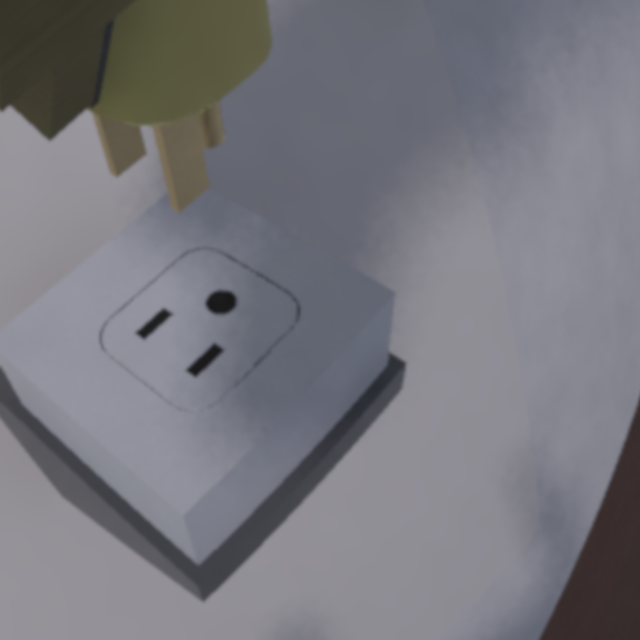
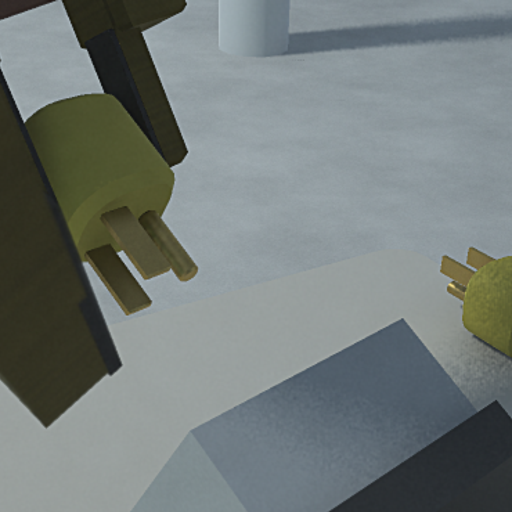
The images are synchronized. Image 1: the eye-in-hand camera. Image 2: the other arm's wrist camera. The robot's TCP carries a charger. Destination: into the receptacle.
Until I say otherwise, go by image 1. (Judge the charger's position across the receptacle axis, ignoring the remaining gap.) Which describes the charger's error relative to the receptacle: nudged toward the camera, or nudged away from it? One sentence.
It's nudged away from the camera.

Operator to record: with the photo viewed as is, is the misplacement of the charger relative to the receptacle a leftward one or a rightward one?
Rightward

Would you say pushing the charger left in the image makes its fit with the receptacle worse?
No
